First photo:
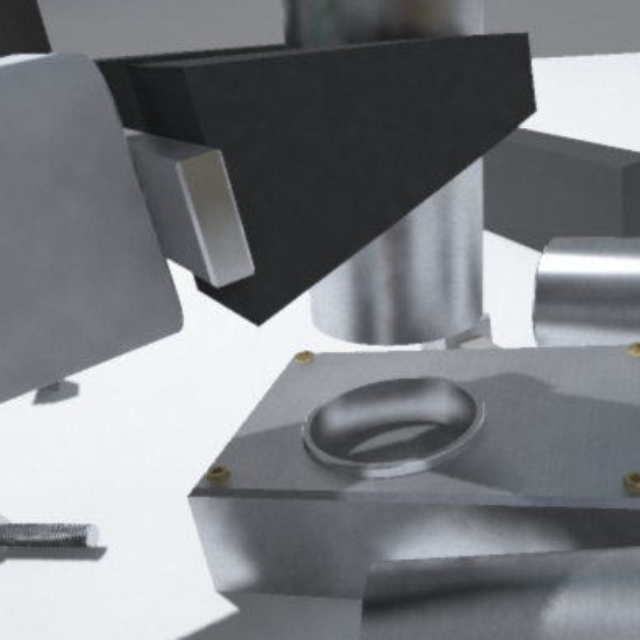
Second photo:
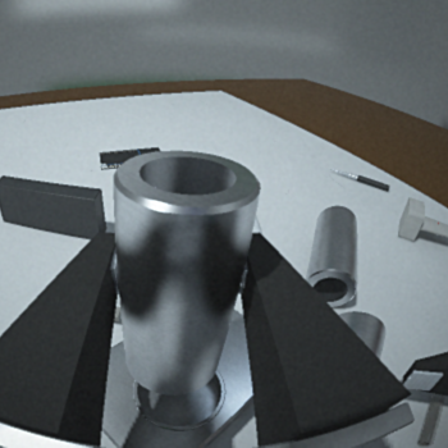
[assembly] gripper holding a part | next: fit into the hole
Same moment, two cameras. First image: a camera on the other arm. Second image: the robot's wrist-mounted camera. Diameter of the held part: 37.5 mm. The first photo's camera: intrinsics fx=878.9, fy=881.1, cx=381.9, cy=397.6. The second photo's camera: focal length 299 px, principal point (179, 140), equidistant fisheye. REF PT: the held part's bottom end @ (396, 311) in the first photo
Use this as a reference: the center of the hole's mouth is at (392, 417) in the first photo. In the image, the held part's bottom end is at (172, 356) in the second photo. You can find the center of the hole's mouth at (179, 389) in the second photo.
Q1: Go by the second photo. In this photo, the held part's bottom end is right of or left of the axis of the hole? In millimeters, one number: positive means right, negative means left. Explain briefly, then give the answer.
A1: Tip at (172, 356), hole at (179, 389)
Gap along the axis ≈ 22.2 mm
Pushed straight in, it lands at (172, 376)
Its miss has a component of 8.0 px left
Scale that way ≈ 2.23 px/mm
Offset = 8.0 / 2.23 = 3.6 mm
Answer: -3.6
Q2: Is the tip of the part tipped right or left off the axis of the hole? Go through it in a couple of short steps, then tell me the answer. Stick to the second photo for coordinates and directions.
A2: Tip at (172, 356)
50 mm back along its center line: (179, 269)
If it were straight, that would be at (173, 279)
The difference has a component of 6.1 px right
At about 3.39 px/mm, that's 6.1 / 3.39 = 1.8 mm
Its rear end leans asin(1.8 / 50) = 2° that way, so its tip points left
Answer: Left
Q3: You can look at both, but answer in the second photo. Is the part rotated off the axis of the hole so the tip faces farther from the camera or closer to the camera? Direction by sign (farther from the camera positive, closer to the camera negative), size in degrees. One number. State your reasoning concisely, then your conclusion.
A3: Tip at (172, 356)
50 mm back along its center line: (179, 269)
If it were straight, that would be at (173, 279)
The difference has a component of 10.5 px farther from the camera
At about 2.4 px/mm, that's 10.5 / 2.4 = 4.4 mm
Its rear end leans asin(4.4 / 50) = 5° that way, so its tip points closer to the camera
Answer: -5
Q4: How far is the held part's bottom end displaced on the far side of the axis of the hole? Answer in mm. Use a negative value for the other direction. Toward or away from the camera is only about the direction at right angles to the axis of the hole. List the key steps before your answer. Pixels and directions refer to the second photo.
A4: The second photo: tip at (172, 356), hole at (179, 389)
The first photo: tip at (396, 311), hole at (392, 417)
Let g be the gap along the axis, d the offset away from the second photo's camera, and s the offset to the right in the second photo
s ≈ -3.6 mm
In the second photo it looks 14.3 mm out along the axis: 0.36 g + 0.93 d + 0.03 s = 14.3
In the first photo it looks 22.5 mm out along the axis: 0.88 g + 0.21 d - 0.43 s = 22.5
Solving: g = 22.2 mm, d = 6.9 mm
Answer: +6.9
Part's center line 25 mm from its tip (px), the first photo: (391, 197)
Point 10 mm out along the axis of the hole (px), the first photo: (385, 377)
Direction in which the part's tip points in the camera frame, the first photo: [0.05, 0.89, 0.45]
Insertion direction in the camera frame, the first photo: [0.15, 0.88, 0.46]
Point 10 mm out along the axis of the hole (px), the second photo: (180, 381)
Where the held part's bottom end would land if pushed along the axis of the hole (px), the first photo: (410, 400)
